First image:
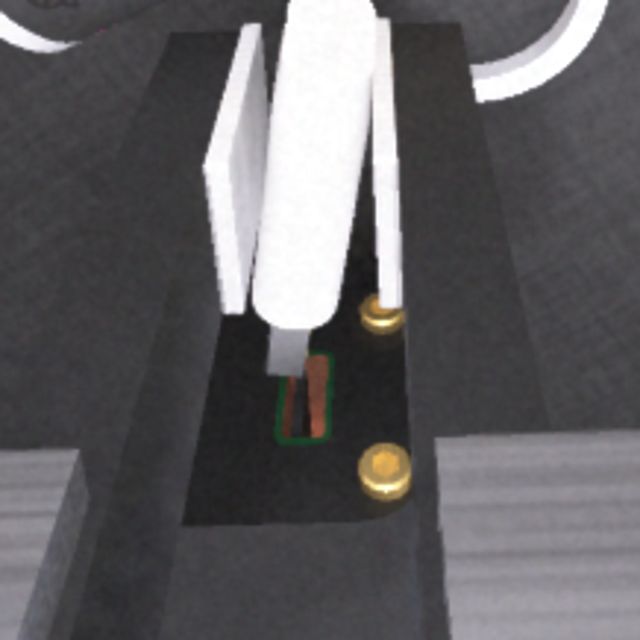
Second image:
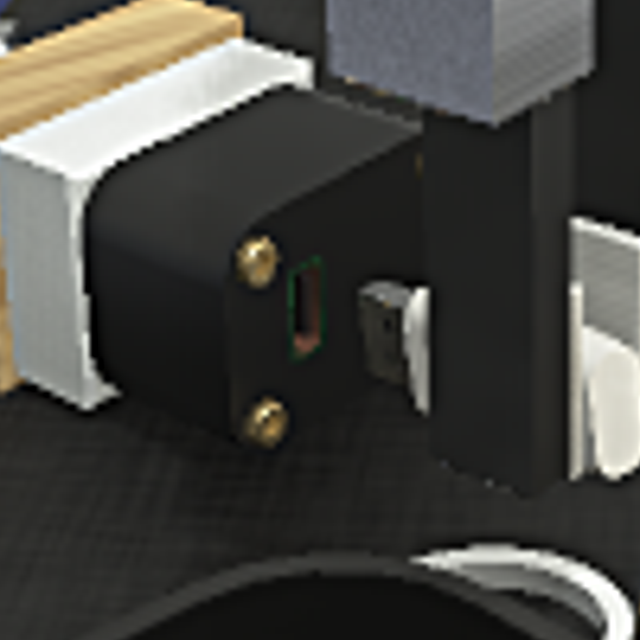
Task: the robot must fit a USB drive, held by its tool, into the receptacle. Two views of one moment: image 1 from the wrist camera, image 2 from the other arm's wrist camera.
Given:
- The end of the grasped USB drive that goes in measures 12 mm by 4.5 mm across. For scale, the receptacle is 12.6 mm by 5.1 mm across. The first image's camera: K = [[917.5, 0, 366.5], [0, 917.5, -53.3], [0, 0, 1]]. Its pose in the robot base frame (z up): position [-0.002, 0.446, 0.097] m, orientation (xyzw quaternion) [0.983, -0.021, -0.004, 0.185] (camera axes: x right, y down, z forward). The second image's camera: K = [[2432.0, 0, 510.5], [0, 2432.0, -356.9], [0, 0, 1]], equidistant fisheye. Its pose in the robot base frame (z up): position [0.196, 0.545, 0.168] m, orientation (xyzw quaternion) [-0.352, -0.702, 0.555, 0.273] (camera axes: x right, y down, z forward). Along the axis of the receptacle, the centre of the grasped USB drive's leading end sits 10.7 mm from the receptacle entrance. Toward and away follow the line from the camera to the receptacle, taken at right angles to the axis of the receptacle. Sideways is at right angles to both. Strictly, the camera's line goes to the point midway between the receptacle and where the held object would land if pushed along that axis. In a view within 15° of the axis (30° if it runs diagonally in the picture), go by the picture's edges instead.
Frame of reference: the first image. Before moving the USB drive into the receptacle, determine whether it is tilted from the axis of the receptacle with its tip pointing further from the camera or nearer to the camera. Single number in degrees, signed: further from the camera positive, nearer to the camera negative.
10
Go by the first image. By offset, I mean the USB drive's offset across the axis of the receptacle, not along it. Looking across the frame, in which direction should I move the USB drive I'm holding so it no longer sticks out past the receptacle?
To the right.
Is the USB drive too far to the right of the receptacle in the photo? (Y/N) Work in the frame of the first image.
N
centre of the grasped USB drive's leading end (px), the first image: (288, 332)
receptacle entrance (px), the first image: (305, 395)
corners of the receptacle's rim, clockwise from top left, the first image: (289, 356), (327, 355), (323, 437), (281, 438)
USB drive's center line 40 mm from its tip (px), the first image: (324, 72)
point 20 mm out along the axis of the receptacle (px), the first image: (294, 267)
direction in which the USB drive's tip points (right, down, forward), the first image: [-0.13, 0.86, 0.50]
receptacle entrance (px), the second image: (307, 309)
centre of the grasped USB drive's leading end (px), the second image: (375, 326)
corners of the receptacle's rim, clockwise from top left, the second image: (292, 275), (317, 261), (321, 343), (296, 358)
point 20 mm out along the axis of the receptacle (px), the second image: (424, 355)
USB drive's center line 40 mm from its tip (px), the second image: (589, 402)
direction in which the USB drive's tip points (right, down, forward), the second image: [-0.67, -0.02, 0.74]
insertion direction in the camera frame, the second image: [-0.80, -0.13, 0.59]
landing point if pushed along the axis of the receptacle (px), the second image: (313, 302)
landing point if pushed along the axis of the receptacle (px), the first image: (294, 398)
